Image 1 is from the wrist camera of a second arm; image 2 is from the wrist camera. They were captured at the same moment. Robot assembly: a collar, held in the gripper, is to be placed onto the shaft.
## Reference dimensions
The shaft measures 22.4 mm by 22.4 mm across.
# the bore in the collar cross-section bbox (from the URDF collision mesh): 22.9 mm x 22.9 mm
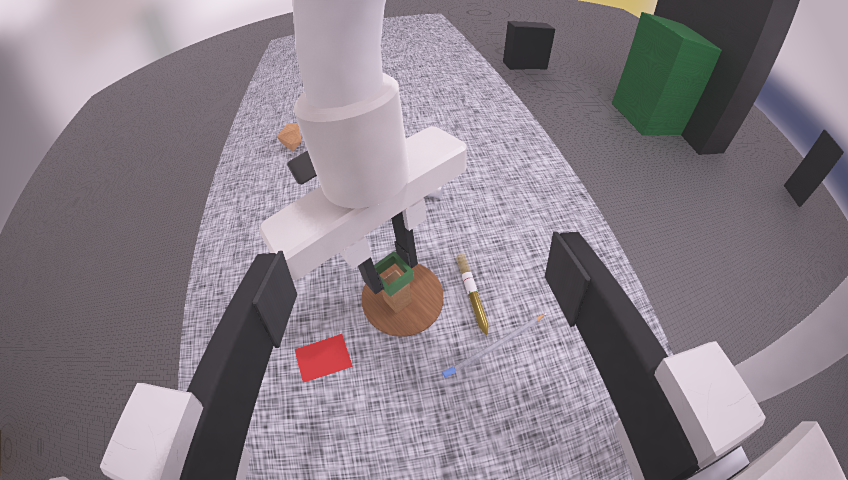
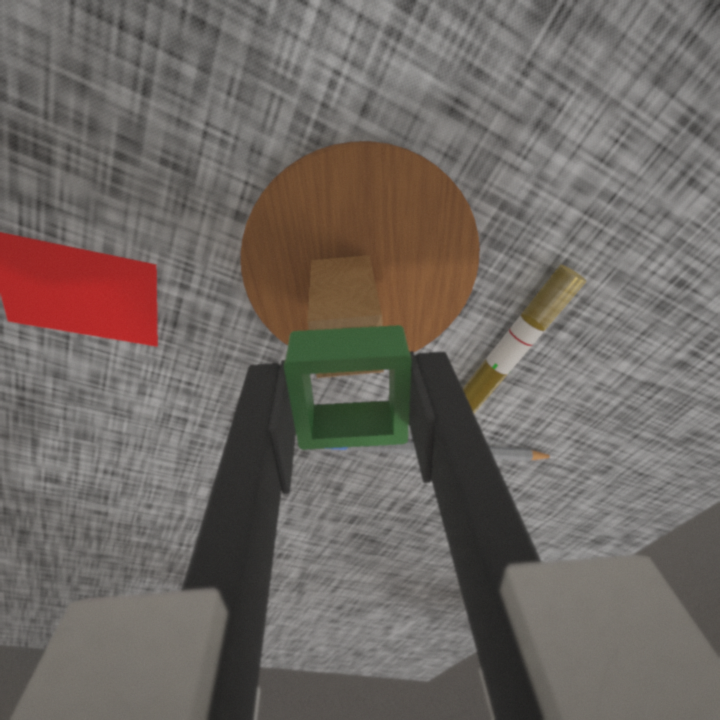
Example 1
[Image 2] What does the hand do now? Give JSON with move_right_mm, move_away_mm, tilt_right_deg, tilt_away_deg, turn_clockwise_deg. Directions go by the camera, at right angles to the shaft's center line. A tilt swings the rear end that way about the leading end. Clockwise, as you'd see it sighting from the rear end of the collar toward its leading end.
{"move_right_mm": 0.0, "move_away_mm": 0.1, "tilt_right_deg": 1, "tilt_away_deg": 2, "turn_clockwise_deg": -1}
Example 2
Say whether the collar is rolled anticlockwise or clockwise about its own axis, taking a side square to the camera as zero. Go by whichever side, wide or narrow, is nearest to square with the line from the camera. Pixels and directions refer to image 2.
anticlockwise
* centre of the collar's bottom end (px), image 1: (392, 277)
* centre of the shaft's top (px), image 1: (394, 282)
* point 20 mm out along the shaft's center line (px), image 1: (392, 272)
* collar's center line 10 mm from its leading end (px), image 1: (391, 272)
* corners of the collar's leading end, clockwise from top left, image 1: (371, 276), (395, 258), (415, 278), (389, 297)
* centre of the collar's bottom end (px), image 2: (349, 372)
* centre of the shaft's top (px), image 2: (348, 352)
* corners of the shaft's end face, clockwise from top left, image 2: (314, 330), (376, 324), (378, 372), (322, 377)
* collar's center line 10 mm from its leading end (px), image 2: (350, 395)
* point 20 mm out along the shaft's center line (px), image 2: (351, 395)
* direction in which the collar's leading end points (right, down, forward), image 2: [-0.03, -0.57, 0.82]
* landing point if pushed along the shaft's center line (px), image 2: (347, 351)
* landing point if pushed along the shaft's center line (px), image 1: (393, 282)
